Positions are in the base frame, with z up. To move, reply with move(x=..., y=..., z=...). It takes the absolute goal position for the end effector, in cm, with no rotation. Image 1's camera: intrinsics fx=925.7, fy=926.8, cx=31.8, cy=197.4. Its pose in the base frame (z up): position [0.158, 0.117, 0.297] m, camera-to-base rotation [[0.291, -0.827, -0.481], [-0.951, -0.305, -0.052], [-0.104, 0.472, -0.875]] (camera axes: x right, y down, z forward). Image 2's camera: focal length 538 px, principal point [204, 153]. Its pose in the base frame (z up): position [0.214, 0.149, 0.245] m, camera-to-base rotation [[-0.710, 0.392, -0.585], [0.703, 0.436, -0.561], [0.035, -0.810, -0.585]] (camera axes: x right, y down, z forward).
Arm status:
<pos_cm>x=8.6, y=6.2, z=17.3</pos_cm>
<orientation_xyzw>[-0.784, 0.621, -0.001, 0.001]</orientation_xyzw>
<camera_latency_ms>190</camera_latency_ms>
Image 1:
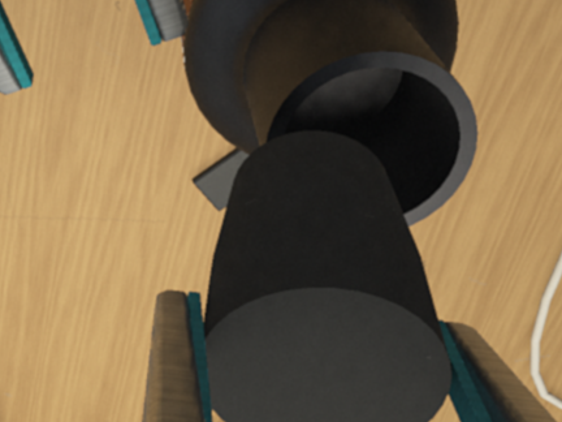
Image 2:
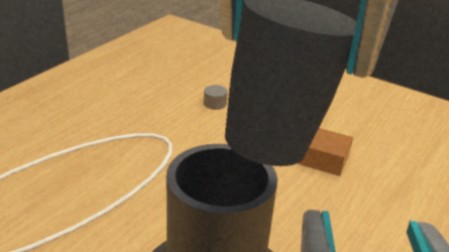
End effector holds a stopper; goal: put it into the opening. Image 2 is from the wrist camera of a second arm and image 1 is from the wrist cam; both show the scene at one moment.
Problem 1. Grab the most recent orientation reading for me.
[-0.784, 0.621, -0.001, 0.001]
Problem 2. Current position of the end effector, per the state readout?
x=8.6, y=6.2, z=17.3
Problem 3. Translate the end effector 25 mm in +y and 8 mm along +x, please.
move(x=9.4, y=8.7, z=17.3)
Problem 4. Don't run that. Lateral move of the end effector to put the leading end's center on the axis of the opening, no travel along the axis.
move(x=9.1, y=4.8, z=17.3)
